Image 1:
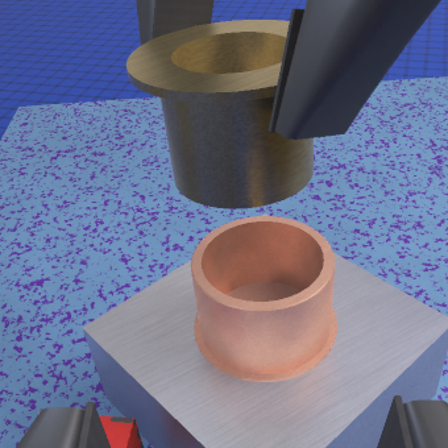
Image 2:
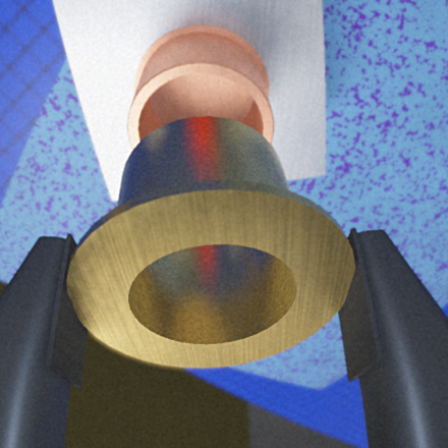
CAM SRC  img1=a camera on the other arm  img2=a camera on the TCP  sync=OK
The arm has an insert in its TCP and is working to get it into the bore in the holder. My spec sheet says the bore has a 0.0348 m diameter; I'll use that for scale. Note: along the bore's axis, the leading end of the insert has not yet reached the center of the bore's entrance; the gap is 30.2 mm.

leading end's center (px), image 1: (243, 171)
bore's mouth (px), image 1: (262, 258)
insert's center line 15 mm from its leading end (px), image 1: (238, 114)
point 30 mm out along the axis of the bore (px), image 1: (258, 167)
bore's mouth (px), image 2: (200, 132)
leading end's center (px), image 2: (202, 187)
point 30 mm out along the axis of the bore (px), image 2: (199, 201)
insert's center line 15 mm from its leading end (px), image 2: (207, 238)
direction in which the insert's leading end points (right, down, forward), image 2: [-0.07, -0.53, 0.85]
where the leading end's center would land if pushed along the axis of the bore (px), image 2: (203, 119)
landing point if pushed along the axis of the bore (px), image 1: (249, 262)
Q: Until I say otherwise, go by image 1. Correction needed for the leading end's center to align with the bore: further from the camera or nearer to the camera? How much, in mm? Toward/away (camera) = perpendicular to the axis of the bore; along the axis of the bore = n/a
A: 1.5 mm further
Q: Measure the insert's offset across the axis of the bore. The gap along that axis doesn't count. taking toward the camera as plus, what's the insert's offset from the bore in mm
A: +1.5 mm
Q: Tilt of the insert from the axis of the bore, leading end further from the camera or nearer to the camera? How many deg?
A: 3.4° nearer
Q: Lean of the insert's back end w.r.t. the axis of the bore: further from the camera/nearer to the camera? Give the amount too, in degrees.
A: 3.4° further
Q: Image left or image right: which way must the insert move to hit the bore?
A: Image right
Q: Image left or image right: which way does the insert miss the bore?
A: Image left
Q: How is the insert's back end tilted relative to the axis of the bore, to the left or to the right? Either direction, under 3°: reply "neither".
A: neither
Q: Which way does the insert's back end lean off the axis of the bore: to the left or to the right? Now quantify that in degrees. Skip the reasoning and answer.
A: 1.0° left
